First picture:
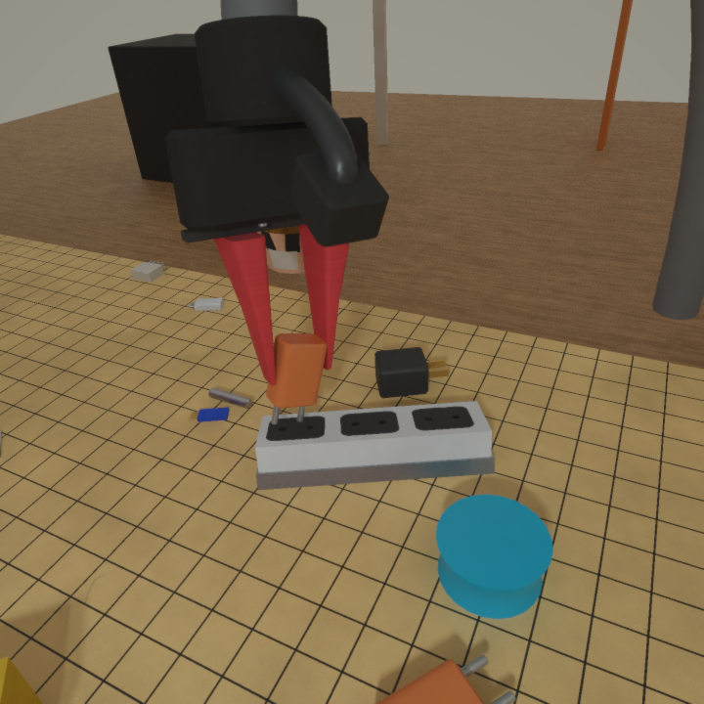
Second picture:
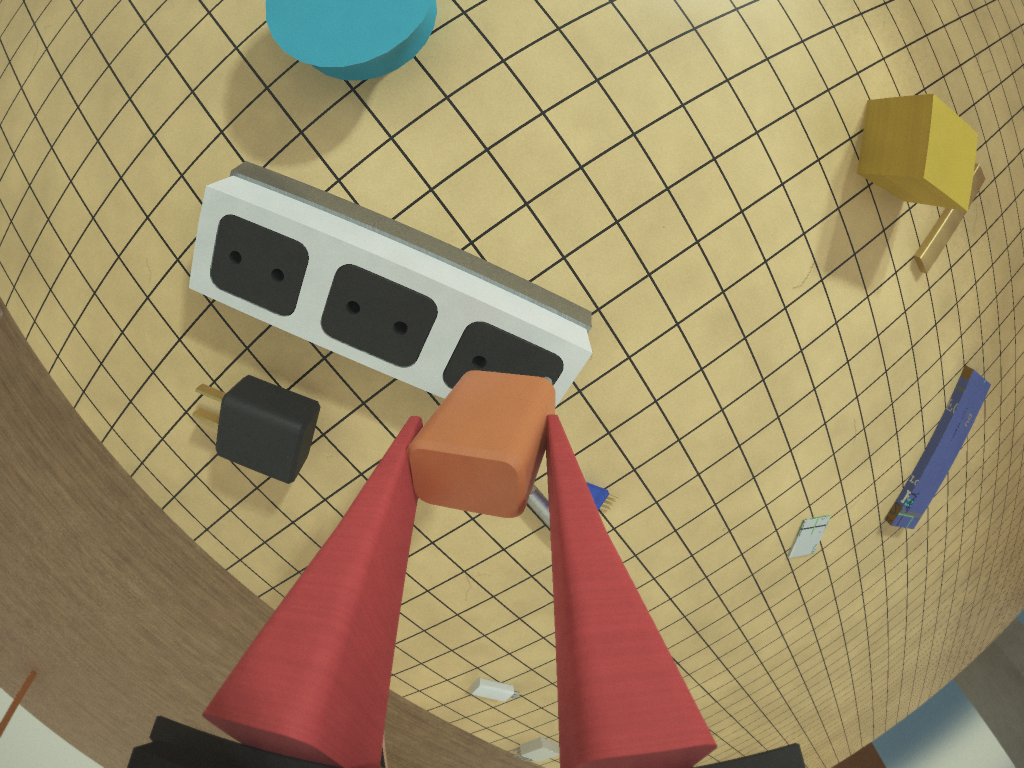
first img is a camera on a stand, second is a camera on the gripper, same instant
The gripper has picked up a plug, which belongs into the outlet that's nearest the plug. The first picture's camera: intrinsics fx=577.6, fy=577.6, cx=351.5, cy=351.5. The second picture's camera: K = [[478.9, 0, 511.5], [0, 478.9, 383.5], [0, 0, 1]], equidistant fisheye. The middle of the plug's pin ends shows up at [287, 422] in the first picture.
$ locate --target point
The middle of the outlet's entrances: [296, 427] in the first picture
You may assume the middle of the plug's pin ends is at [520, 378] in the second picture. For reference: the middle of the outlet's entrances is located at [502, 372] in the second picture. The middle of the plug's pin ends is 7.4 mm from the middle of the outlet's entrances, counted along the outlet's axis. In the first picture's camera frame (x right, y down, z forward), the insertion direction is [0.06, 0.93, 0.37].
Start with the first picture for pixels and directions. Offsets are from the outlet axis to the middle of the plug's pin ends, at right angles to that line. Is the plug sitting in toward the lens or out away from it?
in
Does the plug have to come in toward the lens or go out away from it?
out
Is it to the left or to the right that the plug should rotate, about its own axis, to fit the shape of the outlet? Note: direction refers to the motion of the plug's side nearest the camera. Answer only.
Left
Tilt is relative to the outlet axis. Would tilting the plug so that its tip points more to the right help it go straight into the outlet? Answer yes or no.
yes
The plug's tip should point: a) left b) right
b
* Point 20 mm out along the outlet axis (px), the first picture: [293, 402]
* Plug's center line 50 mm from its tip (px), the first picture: [299, 354]
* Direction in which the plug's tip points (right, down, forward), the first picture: [-0.19, 0.92, 0.35]
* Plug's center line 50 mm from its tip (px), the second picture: [476, 459]
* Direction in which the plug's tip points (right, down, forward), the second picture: [0.25, -0.44, 0.86]
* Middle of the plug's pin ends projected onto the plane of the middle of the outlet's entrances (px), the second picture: [520, 368]
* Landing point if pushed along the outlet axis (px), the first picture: [288, 431]
